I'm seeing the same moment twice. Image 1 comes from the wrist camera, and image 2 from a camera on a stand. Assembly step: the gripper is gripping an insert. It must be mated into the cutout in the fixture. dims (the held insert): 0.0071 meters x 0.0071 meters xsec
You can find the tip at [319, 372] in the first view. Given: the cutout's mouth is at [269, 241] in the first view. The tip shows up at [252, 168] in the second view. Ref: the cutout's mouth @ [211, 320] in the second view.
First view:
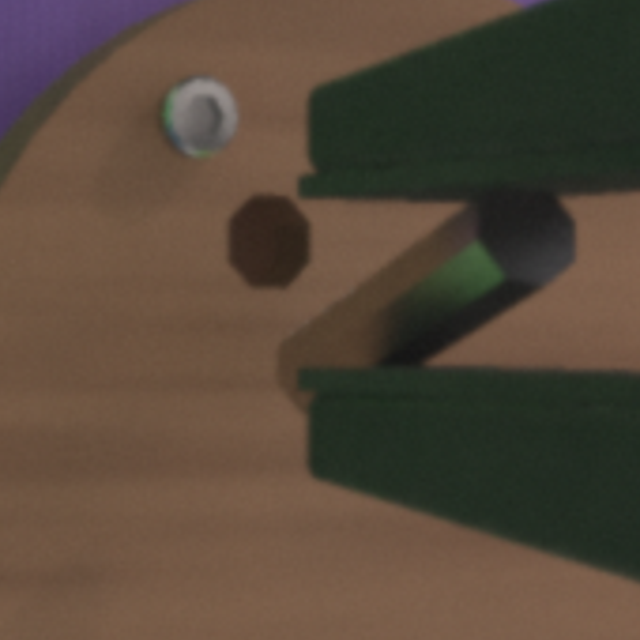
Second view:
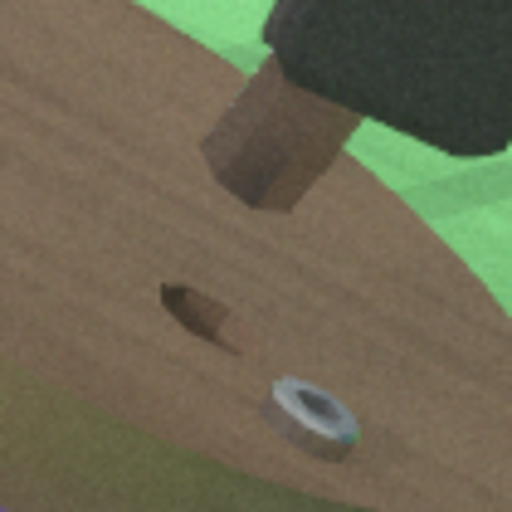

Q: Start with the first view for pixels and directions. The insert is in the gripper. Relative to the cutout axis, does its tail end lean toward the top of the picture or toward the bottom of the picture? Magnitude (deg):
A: Up, 18°

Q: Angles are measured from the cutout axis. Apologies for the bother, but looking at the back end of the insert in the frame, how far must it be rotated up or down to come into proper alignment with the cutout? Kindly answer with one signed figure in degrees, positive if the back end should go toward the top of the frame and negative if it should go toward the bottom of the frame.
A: -18°

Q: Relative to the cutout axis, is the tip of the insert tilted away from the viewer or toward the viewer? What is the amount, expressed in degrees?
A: Away, 1°

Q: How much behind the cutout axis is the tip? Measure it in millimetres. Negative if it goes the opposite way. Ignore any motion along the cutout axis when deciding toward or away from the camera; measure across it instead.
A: 0.9

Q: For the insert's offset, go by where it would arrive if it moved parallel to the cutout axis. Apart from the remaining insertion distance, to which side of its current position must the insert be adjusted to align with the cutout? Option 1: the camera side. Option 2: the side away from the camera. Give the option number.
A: 1

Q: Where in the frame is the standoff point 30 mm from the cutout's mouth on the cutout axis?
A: [472, 228]

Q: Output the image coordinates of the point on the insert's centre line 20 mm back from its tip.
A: [444, 287]

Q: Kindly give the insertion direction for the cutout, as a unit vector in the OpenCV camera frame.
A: [-0.42, -0.02, 0.91]

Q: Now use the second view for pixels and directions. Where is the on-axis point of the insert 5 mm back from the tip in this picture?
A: [294, 114]

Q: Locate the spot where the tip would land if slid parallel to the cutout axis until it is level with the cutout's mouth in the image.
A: [198, 253]

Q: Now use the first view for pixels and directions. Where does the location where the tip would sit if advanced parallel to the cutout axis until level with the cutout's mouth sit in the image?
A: [280, 370]
